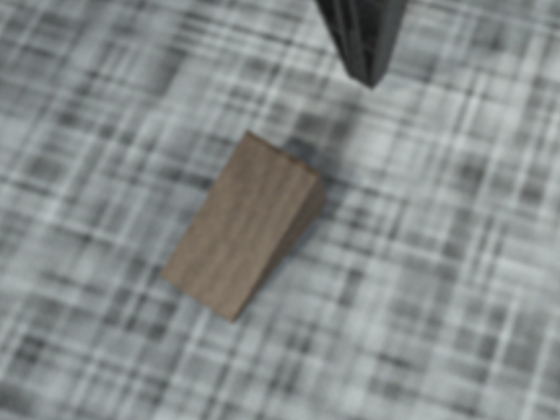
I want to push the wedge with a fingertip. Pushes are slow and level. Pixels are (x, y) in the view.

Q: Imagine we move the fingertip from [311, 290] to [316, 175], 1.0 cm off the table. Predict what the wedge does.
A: It slides, and turns counterclockwise by about 25° (seen from above).
